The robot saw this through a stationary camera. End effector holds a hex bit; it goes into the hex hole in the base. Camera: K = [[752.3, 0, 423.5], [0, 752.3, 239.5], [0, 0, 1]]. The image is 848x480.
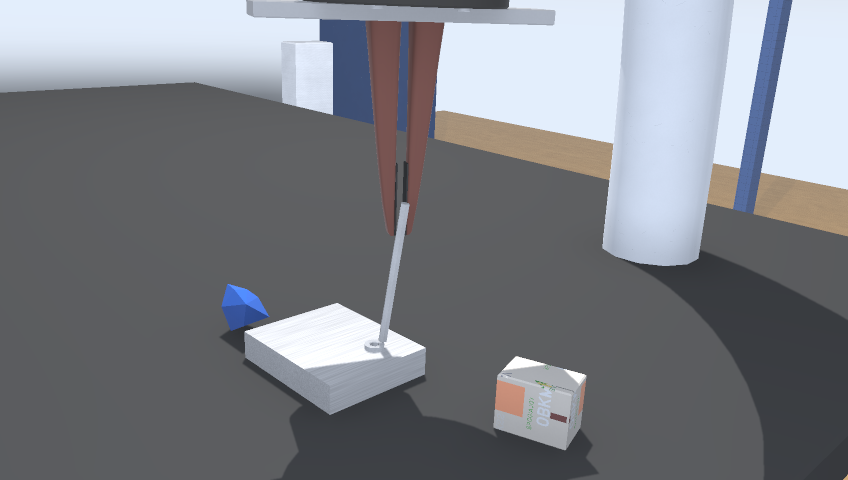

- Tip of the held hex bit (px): (382, 340)
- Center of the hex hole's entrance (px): (374, 343)
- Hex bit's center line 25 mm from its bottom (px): (390, 290)
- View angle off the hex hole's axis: 64°
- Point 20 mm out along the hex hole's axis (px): (375, 302)
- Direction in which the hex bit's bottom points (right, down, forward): [-0.17, 0.93, 0.33]
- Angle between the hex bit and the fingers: 7°
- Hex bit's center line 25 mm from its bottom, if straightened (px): (383, 289)
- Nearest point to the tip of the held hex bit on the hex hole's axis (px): (374, 341)
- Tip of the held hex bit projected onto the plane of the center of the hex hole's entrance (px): (382, 343)
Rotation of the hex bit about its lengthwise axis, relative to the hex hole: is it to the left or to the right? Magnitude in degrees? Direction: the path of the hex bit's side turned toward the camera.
Can't tell exactly from this view: somewhere between 28° left and 23° right. I'd look again from closer, or from another side.
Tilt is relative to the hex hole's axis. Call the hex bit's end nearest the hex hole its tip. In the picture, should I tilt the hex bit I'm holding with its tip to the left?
No
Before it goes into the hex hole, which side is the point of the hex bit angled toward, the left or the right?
It's angled toward the left.
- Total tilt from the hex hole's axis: 7°
